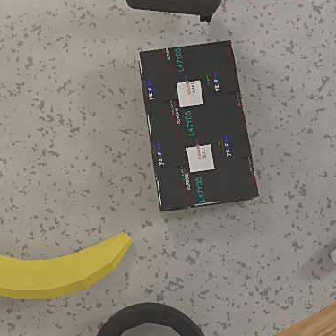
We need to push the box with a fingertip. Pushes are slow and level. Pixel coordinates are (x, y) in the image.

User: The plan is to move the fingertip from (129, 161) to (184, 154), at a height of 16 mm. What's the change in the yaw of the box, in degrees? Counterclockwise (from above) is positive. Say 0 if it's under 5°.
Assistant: 14
